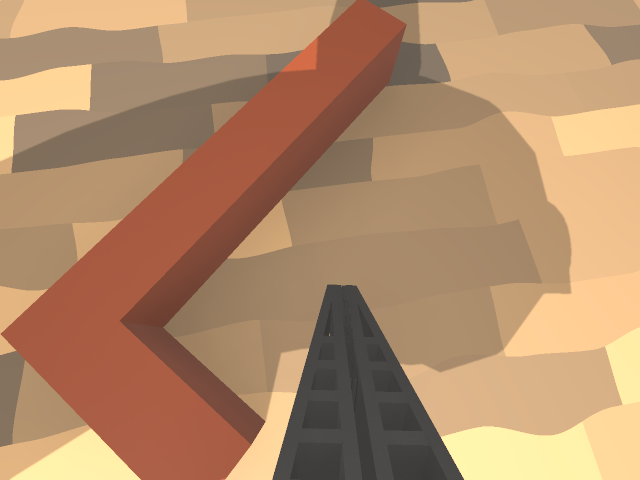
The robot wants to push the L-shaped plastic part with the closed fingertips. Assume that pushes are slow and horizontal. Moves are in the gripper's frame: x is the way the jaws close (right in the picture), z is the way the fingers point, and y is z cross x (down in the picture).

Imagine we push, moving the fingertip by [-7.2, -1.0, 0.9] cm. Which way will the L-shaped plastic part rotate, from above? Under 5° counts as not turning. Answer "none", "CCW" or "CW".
CW
